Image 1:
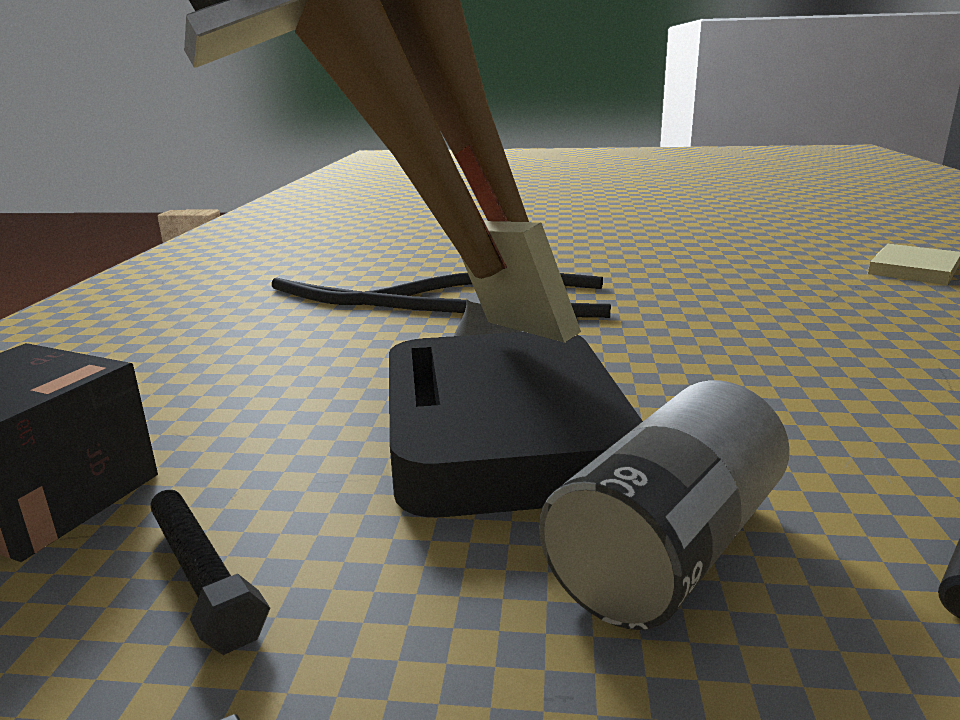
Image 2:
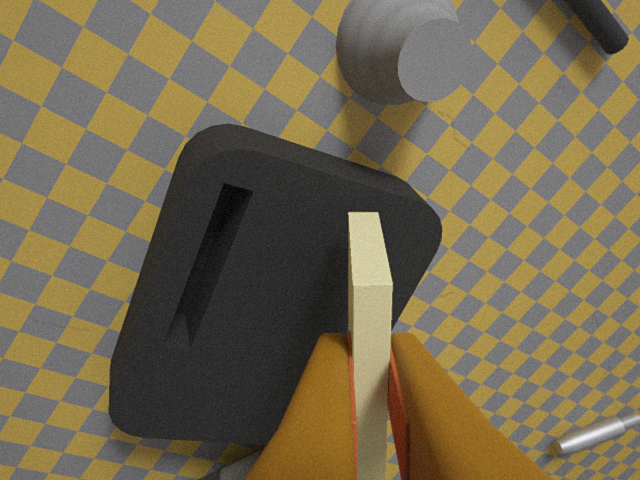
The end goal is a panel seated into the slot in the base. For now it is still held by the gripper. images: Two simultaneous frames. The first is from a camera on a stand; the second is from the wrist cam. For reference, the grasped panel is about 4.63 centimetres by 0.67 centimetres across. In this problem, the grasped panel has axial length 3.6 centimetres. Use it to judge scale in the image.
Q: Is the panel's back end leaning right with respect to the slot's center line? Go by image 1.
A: no
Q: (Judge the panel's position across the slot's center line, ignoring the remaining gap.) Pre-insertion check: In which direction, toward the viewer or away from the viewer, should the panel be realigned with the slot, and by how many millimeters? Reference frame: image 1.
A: Toward the viewer, 11.1 mm
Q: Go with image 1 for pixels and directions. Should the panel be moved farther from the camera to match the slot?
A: No
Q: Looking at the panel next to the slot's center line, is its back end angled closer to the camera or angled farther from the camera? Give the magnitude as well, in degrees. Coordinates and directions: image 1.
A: closer, 1°
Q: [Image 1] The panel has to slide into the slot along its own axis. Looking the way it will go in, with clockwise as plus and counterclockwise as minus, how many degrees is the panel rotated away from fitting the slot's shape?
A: -24°
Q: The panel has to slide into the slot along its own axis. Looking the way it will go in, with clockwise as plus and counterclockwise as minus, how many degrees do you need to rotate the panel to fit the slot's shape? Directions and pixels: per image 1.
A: +24°
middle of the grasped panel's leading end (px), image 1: [531, 327]
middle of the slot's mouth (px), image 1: [424, 374]
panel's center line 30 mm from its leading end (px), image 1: [498, 244]
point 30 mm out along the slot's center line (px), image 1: [419, 284]
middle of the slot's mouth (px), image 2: [205, 272]
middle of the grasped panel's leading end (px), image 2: [362, 300]
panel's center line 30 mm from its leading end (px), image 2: [368, 374]
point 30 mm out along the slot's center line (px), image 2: [224, 356]
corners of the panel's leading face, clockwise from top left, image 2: [348, 212], [377, 212], [374, 378], [348, 378]
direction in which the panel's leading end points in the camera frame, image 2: [0.02, -0.40, 0.92]
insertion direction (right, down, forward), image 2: [-0.29, -0.52, 0.81]
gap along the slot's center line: 11.0 mm
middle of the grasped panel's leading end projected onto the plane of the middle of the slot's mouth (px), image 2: [347, 276]
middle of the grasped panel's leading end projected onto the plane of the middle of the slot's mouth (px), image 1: [531, 357]
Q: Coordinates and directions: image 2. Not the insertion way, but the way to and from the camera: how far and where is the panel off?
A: 18.0 mm too far from the camera
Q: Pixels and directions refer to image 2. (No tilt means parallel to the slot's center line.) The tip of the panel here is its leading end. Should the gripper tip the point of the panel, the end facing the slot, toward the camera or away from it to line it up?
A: Toward the camera
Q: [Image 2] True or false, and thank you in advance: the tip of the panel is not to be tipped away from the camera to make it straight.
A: True
